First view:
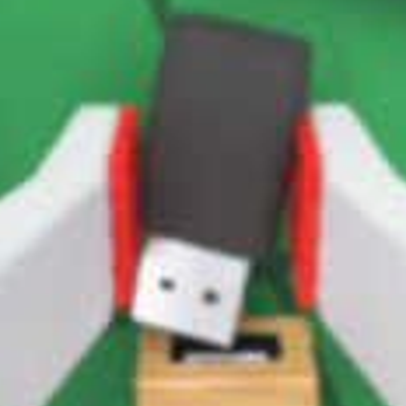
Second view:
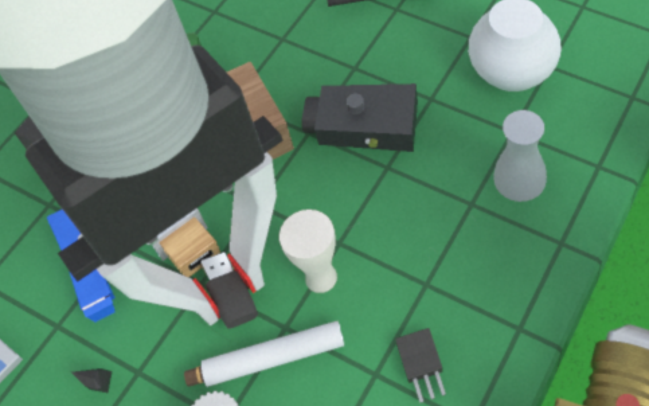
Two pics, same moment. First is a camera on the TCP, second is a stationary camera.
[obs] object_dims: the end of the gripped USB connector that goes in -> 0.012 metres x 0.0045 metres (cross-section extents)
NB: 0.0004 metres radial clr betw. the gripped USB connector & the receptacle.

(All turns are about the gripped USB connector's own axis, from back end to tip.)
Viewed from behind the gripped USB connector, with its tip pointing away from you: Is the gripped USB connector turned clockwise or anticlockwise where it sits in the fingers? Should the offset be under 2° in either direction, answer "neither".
clockwise
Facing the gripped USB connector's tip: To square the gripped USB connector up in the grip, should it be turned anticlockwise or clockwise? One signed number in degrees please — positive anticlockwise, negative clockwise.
-15
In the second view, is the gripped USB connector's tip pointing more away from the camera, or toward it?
away
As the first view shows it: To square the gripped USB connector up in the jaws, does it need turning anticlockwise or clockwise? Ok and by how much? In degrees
anticlockwise, 15°
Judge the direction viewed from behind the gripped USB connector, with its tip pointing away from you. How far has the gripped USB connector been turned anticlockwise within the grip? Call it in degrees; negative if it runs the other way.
-15
